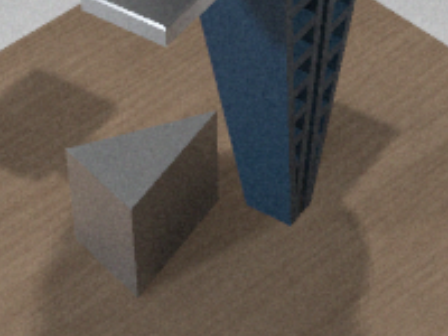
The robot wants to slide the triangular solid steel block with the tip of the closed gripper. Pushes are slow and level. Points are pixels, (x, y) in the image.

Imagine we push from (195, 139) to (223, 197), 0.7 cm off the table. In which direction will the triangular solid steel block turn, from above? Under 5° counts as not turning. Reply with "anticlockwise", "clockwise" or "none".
clockwise
